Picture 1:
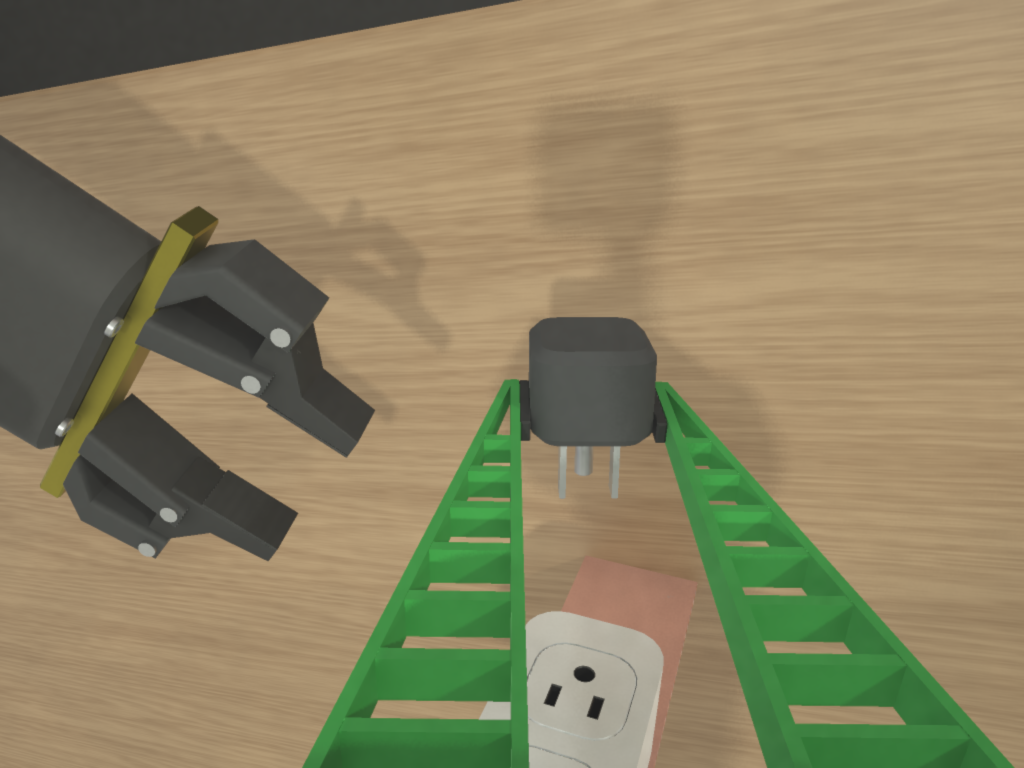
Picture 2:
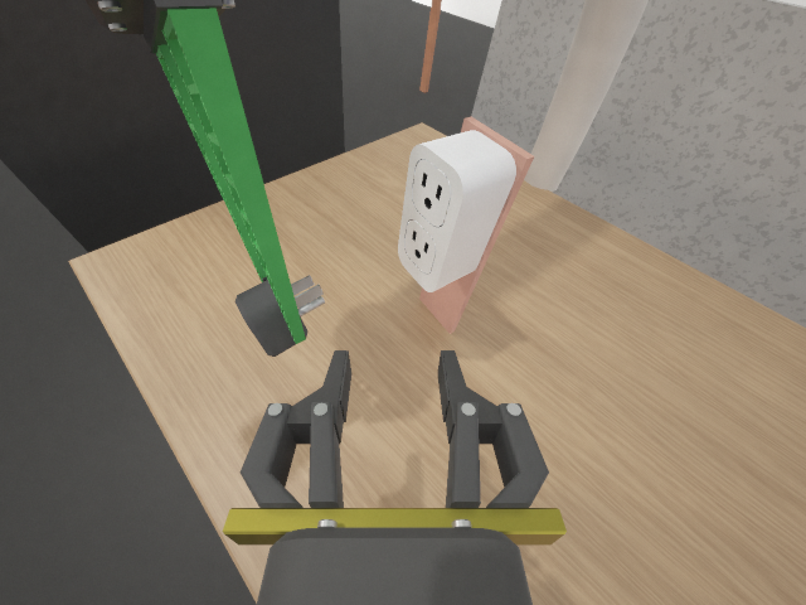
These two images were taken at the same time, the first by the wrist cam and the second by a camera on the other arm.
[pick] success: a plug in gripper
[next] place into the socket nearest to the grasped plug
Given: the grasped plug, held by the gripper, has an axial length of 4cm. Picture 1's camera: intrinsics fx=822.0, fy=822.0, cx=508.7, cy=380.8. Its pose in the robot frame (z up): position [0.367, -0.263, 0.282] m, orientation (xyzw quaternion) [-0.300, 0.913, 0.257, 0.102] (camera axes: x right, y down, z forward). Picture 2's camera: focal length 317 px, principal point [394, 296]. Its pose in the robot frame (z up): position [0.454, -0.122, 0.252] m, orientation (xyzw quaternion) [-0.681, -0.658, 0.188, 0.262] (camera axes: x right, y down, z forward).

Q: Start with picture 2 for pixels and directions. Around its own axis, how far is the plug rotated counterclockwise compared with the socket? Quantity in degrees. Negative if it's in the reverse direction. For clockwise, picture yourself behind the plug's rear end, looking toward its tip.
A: 20

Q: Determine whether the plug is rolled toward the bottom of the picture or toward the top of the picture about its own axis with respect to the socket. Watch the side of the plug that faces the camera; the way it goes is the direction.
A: Up

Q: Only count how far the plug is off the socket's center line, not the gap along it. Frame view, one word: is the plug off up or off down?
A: down

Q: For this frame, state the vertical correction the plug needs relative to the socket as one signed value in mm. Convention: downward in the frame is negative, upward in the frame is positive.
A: +0.8 mm
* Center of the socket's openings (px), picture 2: [418, 247]

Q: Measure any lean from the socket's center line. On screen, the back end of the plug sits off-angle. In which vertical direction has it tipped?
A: Down

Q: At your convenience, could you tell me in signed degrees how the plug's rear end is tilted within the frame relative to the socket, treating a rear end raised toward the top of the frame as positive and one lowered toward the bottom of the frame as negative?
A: -5°
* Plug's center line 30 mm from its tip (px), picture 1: [589, 371]

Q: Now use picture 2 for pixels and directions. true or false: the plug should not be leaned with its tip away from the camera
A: false
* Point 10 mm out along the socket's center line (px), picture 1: [581, 662]
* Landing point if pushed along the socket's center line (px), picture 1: [570, 690]

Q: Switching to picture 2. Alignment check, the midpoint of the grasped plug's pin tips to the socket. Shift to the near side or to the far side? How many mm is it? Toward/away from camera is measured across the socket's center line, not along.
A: Far side, 2.6 mm

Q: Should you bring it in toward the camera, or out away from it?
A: Out away from it
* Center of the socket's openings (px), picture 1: [579, 688]
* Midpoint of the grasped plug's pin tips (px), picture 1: [585, 483]
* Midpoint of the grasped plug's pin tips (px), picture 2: [319, 291]
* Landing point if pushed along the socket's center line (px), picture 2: [421, 247]
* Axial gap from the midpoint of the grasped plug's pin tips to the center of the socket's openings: 71.5 mm
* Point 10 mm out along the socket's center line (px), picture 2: [406, 252]
